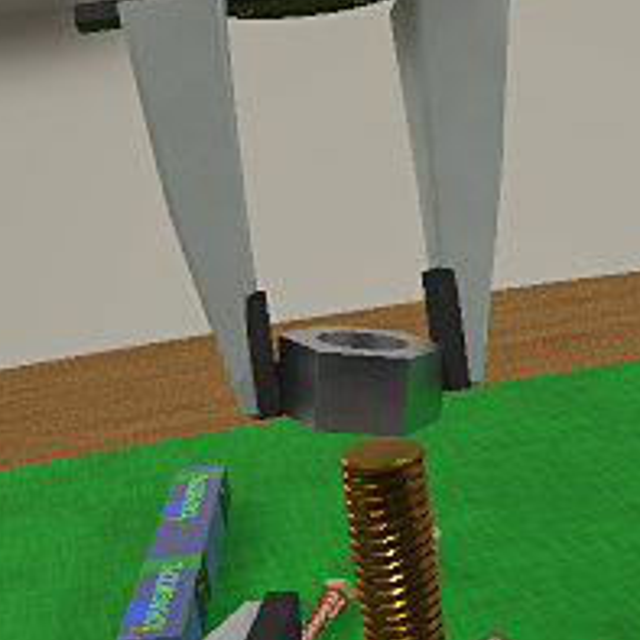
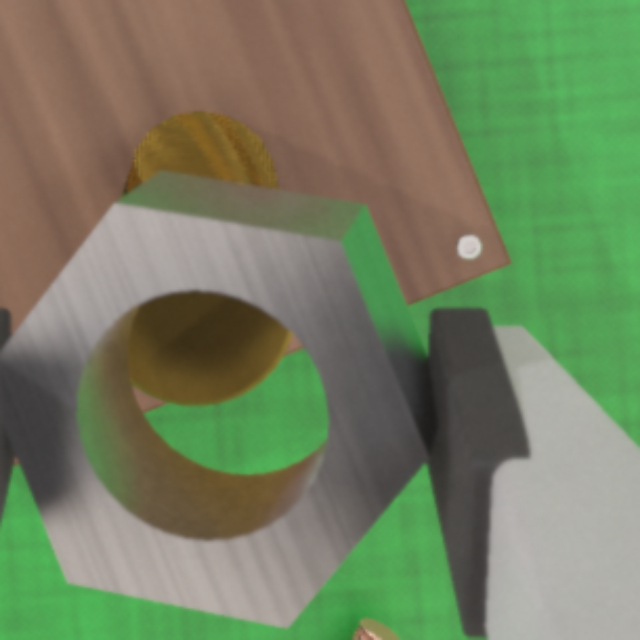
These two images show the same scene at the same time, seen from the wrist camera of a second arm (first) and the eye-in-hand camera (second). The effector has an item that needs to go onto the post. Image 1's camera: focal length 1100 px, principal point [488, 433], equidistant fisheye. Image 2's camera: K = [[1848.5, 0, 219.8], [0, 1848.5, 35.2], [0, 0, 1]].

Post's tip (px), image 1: [381, 450]
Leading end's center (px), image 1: [357, 415]
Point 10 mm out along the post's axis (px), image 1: [377, 415]
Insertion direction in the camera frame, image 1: [0.08, 0.95, 0.30]
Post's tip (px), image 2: [194, 307]
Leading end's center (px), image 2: [239, 361]
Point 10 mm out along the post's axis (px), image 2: [193, 329]
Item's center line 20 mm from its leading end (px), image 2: [201, 414]
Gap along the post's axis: 0.0096 m
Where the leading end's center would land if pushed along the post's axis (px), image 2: [238, 339]
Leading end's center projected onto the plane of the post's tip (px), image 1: [361, 449]
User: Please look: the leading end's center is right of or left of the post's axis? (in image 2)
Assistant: Right
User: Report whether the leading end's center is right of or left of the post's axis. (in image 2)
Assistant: Right
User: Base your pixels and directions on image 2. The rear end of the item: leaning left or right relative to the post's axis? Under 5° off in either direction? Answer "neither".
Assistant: Left
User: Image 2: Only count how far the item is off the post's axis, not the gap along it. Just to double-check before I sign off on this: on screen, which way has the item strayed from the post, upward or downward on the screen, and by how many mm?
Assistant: Downward, 3.6 mm
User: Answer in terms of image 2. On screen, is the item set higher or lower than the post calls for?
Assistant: lower
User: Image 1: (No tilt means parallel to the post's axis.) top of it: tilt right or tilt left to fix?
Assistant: left
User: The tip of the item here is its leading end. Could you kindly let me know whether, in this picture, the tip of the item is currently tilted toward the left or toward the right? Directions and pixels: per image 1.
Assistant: The tip is tilted toward the left.
